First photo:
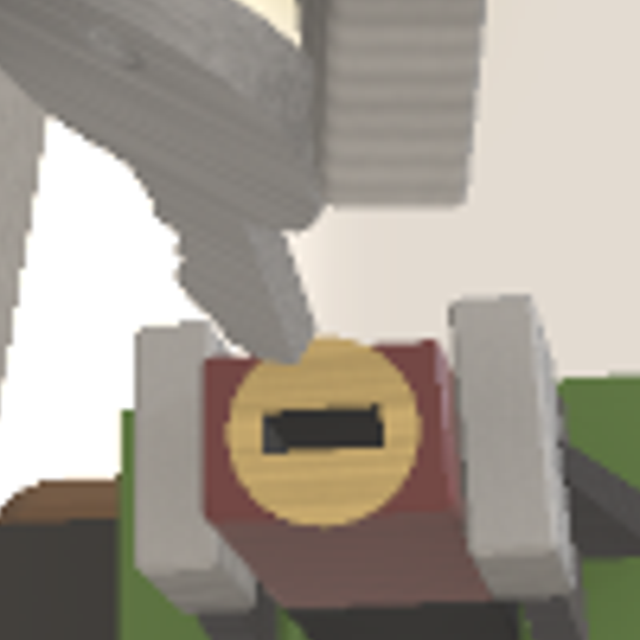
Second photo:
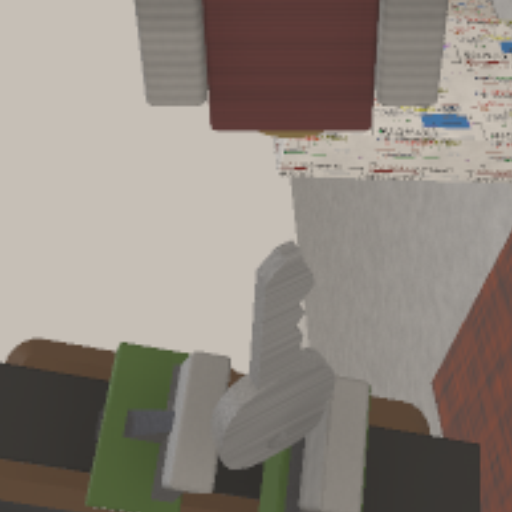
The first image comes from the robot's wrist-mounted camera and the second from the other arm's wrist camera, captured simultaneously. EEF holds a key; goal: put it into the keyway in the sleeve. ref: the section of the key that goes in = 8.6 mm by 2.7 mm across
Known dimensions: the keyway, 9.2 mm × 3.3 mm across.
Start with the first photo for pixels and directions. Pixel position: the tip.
[255, 334]

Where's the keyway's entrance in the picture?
[322, 429]

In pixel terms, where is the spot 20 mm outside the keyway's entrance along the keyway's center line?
[268, 341]

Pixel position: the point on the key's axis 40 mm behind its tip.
[143, 53]

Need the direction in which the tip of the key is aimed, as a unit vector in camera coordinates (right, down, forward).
[0.22, 0.53, 0.82]

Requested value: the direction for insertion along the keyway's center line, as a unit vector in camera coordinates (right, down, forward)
[0.29, 0.50, 0.81]

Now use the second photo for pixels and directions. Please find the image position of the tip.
[289, 250]

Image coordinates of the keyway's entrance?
[290, 98]

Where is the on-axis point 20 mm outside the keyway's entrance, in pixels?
[291, 213]

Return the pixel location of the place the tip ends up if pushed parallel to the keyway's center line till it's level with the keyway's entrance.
[288, 105]

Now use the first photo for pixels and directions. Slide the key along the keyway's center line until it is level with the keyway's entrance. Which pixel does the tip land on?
[326, 447]

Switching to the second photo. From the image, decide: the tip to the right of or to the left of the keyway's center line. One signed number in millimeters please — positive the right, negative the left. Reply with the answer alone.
-0.2

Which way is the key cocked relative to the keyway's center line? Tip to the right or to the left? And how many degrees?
Right, 4 degrees

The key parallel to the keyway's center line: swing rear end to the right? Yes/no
Yes

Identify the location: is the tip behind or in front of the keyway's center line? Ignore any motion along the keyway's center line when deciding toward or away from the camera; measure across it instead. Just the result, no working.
In front

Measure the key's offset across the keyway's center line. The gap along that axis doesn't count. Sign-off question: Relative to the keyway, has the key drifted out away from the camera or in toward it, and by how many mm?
In toward the camera, 1.4 mm

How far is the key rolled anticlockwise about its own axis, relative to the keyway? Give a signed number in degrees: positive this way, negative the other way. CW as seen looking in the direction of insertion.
-32

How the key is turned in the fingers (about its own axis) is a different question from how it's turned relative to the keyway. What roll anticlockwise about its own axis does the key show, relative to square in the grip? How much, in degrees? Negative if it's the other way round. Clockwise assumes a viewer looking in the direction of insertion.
-32

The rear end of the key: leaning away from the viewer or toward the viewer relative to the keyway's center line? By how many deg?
Away, 1 degree

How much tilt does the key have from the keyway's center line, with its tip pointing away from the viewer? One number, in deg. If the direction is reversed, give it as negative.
-1

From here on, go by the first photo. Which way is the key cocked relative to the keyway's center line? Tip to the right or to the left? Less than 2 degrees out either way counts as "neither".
Left

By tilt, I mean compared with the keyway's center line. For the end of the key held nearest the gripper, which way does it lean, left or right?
right
